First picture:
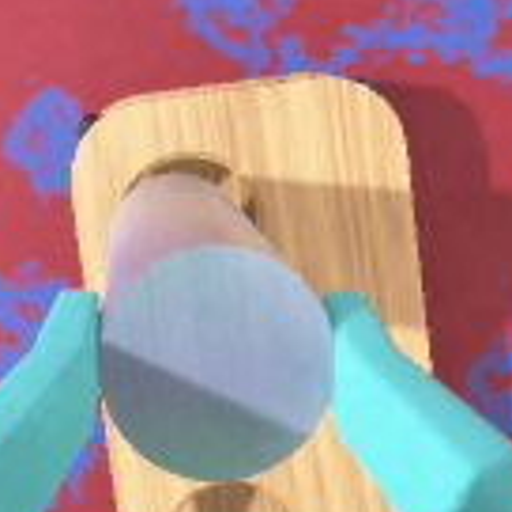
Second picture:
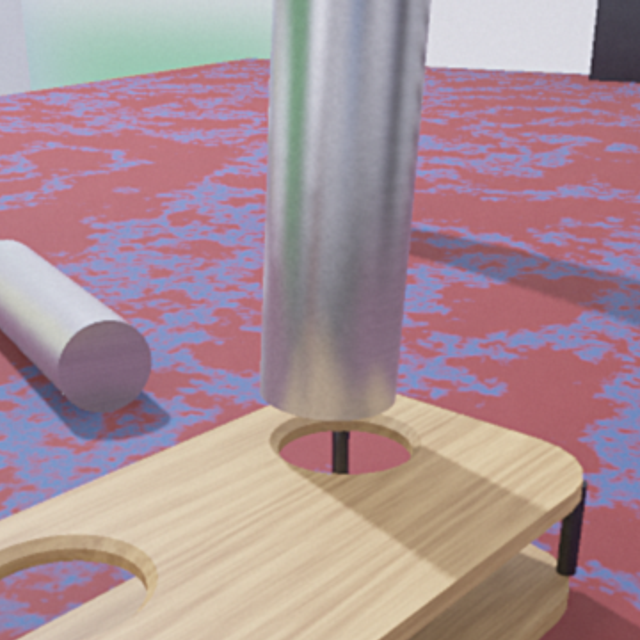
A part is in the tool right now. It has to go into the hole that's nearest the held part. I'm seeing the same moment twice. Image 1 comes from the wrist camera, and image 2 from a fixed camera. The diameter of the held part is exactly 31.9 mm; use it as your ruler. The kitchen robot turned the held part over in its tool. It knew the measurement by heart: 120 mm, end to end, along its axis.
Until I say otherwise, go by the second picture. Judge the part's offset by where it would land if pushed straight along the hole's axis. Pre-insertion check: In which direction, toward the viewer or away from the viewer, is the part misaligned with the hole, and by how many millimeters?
Away from the viewer, 1.6 mm
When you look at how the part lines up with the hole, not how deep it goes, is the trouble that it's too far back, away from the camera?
Yes
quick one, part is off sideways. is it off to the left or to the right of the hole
to the left
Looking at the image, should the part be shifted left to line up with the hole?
No
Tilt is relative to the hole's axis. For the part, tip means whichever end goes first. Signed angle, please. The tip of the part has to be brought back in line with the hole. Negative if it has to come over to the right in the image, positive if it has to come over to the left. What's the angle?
-2.8°
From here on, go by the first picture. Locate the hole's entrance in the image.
(191, 225)
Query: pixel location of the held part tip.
(176, 241)
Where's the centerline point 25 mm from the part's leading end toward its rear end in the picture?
(181, 257)
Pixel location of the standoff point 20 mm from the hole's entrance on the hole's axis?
(195, 239)
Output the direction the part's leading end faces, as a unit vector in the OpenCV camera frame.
[-0.04, -0.07, 1.00]
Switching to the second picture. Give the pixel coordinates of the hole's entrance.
(345, 440)
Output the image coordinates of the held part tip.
(328, 393)
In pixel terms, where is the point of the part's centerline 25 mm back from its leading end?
(334, 290)
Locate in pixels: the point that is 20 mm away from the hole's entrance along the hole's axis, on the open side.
(346, 360)
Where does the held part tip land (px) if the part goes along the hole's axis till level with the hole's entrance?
(327, 437)
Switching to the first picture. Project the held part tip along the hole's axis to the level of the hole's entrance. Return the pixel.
(175, 233)
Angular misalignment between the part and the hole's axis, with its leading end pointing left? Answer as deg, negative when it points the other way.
1.2
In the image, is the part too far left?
Yes
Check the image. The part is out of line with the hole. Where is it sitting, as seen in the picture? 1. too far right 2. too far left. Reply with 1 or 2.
2
